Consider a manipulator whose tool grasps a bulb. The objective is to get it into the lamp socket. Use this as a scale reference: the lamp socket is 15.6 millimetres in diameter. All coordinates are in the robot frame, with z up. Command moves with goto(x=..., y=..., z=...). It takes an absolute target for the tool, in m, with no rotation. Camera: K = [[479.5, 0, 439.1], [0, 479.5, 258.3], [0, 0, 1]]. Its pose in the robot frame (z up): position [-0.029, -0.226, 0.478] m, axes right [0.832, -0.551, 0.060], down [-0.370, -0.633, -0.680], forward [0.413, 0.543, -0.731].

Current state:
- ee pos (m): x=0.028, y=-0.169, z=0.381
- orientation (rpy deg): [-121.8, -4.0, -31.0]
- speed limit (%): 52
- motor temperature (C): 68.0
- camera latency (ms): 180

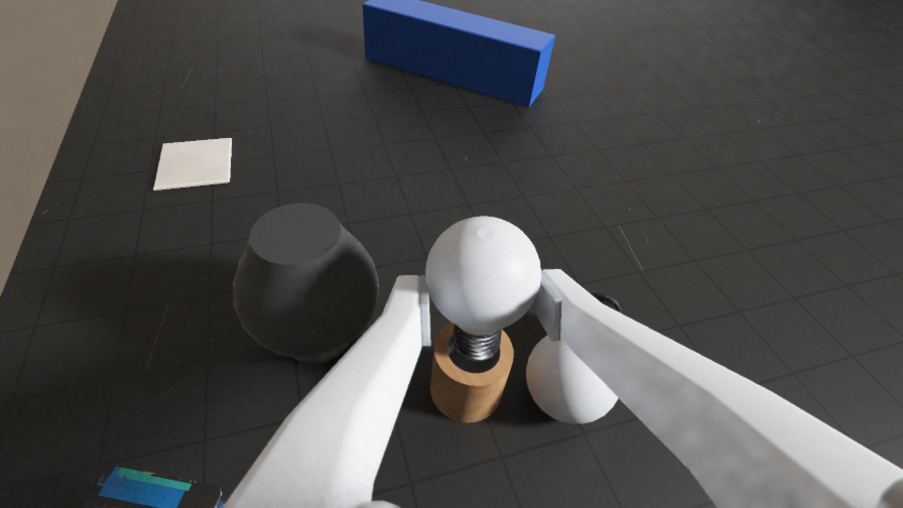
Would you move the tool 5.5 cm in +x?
goto(x=0.083, y=-0.169, z=0.381)
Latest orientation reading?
[-121.8, -4.0, -31.0]
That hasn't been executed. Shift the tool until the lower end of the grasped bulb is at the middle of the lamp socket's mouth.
goto(x=0.026, y=-0.171, z=0.380)
